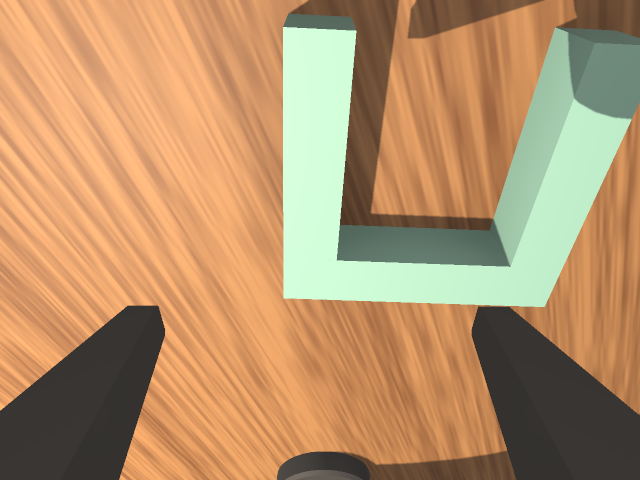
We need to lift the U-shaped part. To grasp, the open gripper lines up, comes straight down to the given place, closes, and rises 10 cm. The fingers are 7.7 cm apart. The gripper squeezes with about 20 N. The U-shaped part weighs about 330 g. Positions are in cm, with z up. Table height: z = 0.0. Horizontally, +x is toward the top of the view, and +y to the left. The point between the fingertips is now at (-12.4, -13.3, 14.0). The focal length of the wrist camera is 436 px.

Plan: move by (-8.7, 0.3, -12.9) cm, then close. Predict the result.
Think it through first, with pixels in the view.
Open fingertips: (250, 268) and (378, 268)
Their height above the table: 1.1 cm
Way in: a finger hits the U-shaped part at (383, 288).
Answer: A finger hits the U-shaped part on the way in.

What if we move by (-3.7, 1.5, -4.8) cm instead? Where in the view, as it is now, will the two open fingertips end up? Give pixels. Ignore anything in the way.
(179, 297) and (379, 298)

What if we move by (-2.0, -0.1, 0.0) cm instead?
(181, 370) and (464, 370)

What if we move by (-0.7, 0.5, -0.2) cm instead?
(149, 330) and (446, 330)

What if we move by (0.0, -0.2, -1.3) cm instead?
(182, 283) and (467, 284)
